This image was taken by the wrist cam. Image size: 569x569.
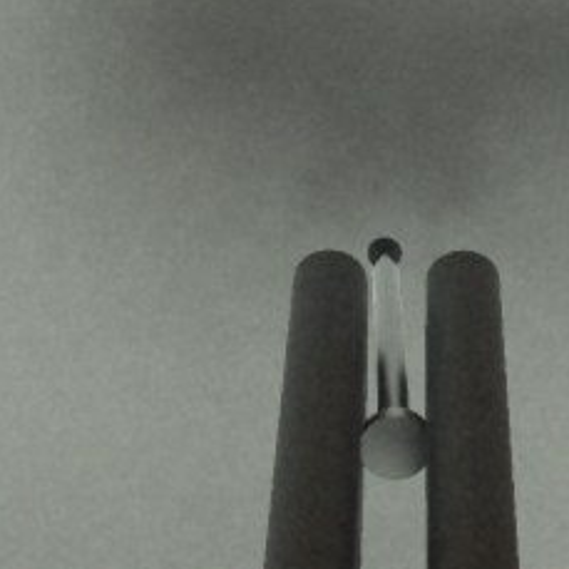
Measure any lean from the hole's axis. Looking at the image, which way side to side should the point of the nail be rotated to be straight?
Right
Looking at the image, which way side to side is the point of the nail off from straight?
Left
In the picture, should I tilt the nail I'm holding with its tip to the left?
No
